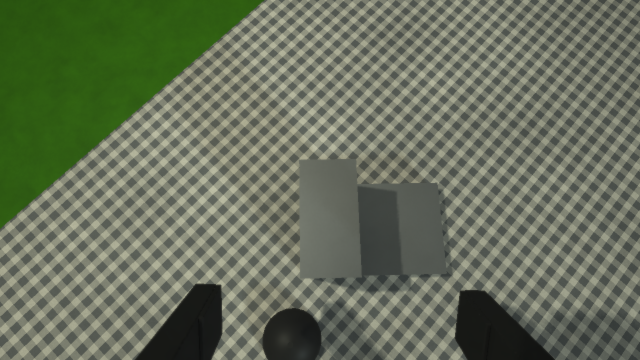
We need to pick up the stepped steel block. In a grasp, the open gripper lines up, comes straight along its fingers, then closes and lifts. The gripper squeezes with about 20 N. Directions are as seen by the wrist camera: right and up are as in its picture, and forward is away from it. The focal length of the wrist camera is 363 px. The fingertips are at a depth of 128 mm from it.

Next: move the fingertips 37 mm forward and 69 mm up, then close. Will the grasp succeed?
No

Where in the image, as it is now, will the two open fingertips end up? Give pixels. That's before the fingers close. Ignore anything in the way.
[243, 126] and [426, 132]

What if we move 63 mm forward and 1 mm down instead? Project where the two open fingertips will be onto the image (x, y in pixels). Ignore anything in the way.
[254, 267] and [412, 271]

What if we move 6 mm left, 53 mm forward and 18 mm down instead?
[238, 306] and [404, 310]

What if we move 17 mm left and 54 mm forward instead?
[218, 270] and [383, 274]

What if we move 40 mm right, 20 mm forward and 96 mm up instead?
[333, 56] and [535, 62]
